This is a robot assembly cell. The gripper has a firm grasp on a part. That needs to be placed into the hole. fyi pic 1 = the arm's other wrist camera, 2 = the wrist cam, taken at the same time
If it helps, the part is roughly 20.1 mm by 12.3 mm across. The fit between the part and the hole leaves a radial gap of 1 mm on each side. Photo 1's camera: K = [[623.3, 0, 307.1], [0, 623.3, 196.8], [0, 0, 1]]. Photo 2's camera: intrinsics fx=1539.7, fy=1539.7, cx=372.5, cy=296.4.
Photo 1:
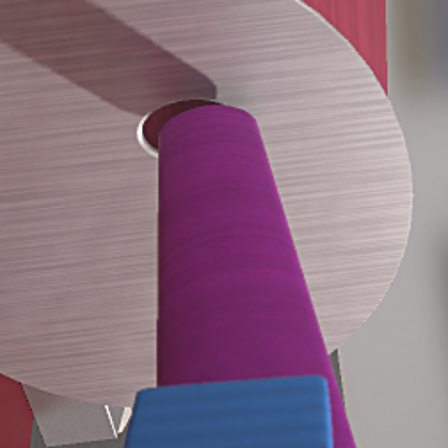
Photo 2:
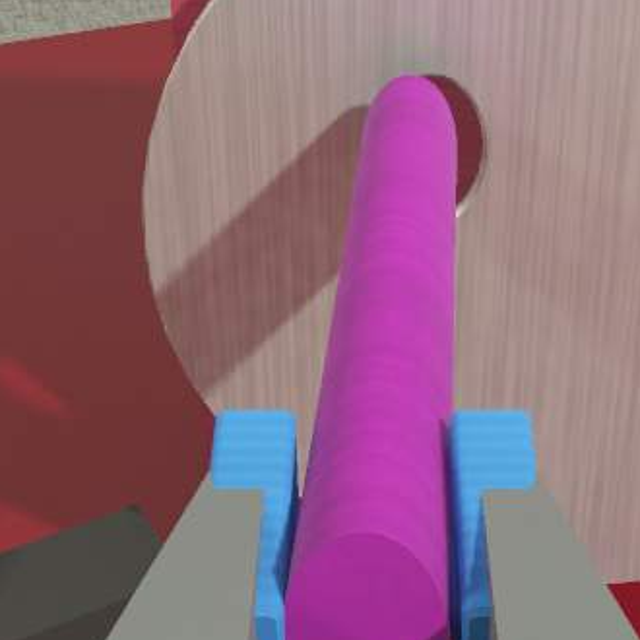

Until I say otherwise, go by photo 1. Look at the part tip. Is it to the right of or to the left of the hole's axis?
right

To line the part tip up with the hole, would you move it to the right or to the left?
left

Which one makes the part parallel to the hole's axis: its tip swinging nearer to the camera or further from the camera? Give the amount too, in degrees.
nearer, 2°

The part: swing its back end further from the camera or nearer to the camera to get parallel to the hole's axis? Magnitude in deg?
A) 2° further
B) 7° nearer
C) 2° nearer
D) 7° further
A

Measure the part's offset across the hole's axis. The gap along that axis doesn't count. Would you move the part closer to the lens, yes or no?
No

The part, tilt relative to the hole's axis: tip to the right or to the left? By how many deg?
left, 7°

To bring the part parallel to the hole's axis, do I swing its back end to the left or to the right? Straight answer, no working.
left

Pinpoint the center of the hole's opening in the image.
(192, 132)

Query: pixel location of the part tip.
(208, 134)

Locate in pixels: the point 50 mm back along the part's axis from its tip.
(232, 295)

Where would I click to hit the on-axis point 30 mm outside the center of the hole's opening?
(178, 209)

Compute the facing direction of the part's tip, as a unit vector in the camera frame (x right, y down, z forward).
[-0.20, -0.52, 0.83]

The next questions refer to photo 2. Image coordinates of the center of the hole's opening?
(429, 152)

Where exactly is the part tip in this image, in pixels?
(409, 148)

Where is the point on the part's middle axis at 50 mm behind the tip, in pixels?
(392, 331)

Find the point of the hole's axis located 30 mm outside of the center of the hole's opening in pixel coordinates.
(422, 273)

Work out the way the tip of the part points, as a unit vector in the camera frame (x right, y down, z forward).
[0.05, -0.45, 0.89]

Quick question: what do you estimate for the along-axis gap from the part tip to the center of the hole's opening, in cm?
0.73 cm

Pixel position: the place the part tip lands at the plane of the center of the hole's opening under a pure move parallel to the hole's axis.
(411, 122)

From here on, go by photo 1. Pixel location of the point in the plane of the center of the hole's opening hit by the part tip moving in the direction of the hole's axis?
(210, 118)
